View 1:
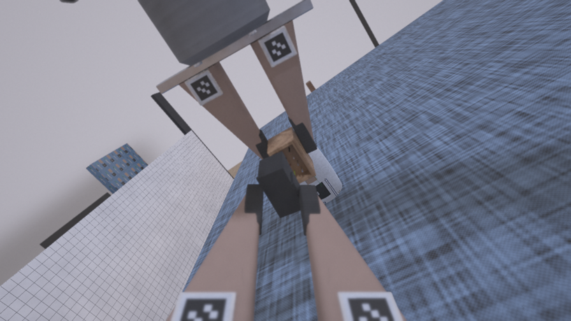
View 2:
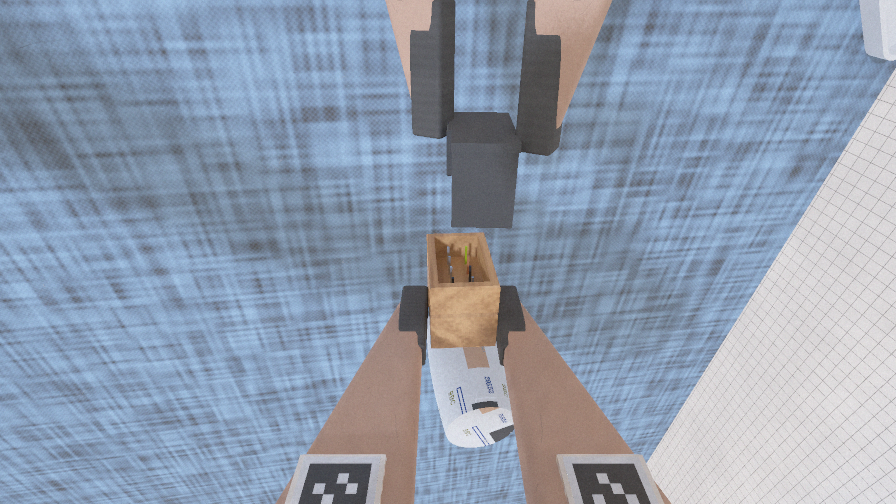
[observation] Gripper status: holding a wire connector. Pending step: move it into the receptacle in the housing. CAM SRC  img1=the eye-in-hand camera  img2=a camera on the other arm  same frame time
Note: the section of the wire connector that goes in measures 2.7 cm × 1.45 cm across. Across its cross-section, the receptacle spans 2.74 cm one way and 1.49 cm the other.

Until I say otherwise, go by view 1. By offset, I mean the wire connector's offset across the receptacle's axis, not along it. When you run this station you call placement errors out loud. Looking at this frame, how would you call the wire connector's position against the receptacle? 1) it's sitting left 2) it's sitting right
1

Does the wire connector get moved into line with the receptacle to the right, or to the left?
right

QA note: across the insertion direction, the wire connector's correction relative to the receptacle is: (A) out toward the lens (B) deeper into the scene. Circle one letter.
B

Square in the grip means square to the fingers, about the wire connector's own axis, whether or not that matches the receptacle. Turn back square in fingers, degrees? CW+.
+27°

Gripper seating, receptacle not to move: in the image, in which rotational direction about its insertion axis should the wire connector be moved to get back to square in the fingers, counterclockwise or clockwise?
Clockwise

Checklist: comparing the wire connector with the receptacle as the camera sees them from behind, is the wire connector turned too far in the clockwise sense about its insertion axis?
Yes

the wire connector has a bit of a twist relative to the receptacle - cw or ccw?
cw
